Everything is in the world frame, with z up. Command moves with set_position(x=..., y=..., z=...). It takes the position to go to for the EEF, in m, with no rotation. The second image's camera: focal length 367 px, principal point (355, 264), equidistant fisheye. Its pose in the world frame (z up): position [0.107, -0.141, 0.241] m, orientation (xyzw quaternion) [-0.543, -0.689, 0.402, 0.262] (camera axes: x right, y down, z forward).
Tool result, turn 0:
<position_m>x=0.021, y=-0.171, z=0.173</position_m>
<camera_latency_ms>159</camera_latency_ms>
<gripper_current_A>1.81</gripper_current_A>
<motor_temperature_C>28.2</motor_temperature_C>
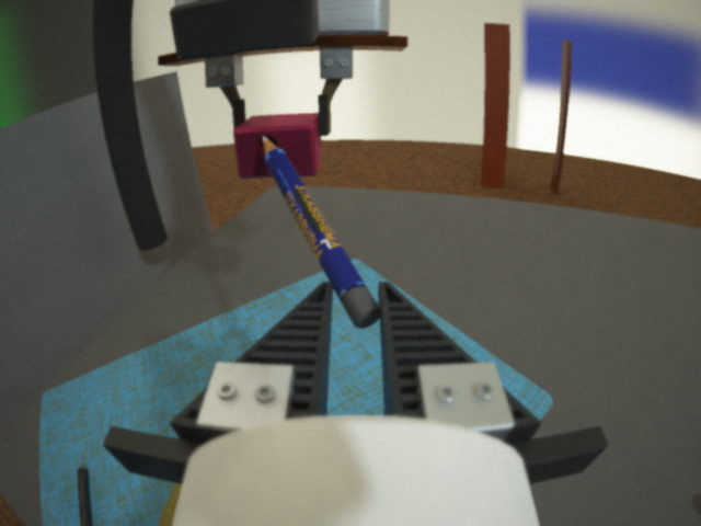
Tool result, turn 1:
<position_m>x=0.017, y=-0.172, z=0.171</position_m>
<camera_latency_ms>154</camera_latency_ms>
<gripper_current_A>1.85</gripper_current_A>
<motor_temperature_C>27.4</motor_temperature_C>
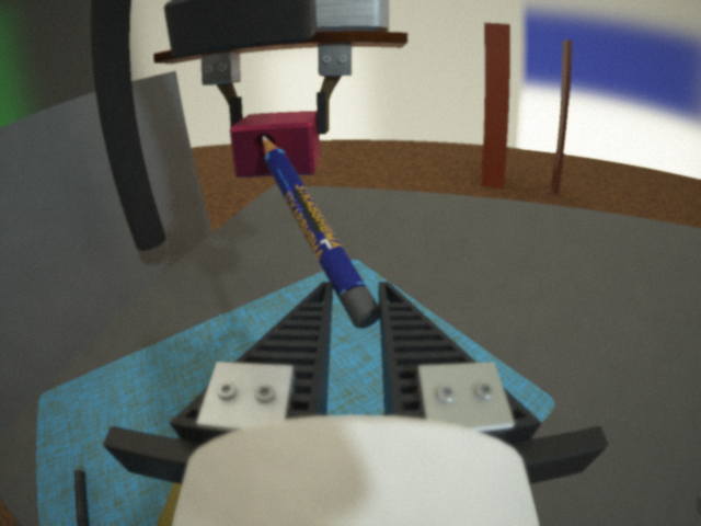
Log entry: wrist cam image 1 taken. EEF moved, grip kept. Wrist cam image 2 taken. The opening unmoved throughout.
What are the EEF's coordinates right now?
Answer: x=0.017, y=-0.172, z=0.171

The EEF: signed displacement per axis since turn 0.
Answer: x=-0.004, y=-0.001, z=-0.002

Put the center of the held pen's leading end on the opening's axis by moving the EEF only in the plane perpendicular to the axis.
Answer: set_position(x=0.017, y=-0.172, z=0.167)
